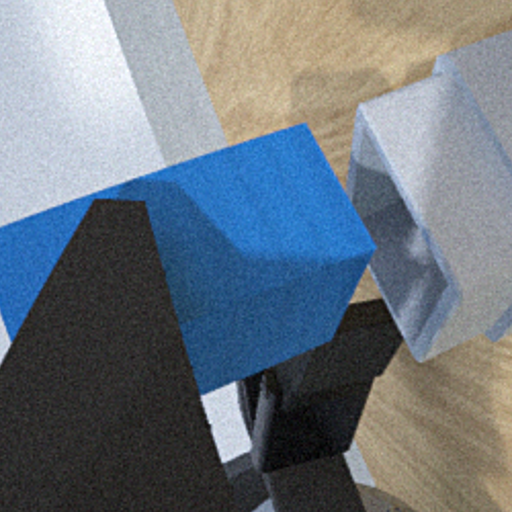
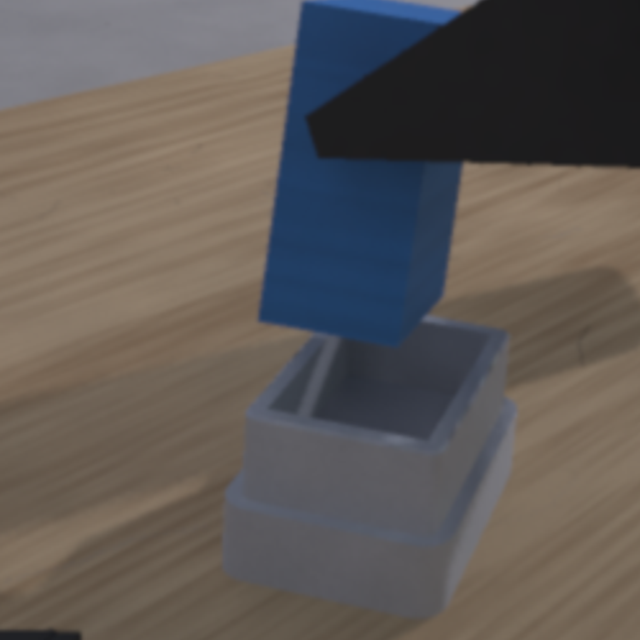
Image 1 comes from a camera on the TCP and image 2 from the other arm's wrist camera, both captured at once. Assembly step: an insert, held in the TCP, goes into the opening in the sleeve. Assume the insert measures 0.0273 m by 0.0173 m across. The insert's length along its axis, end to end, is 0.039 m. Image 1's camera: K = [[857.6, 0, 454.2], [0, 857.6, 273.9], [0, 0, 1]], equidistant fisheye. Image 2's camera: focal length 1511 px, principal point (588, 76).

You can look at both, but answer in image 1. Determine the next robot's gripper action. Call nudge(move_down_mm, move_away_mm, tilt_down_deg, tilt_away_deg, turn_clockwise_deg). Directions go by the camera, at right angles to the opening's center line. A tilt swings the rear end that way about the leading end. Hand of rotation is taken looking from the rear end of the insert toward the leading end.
nudge(4.6, -1.2, 2, 11, 4)
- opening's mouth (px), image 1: (390, 248)
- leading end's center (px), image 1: (318, 240)
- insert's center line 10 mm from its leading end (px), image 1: (245, 268)
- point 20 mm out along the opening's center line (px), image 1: (243, 314)
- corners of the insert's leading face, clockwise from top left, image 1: (305, 122), (376, 246), (331, 340), (275, 235)
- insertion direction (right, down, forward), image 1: [0.87, -0.40, 0.29]
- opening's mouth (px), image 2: (387, 369)
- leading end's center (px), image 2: (356, 308)
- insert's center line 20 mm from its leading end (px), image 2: (378, 155)
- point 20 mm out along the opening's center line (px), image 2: (397, 225)
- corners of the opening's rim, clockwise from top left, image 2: (352, 307), (492, 334), (428, 441), (266, 408)
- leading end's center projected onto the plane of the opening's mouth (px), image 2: (352, 361)
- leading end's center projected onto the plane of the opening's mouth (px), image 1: (373, 216)
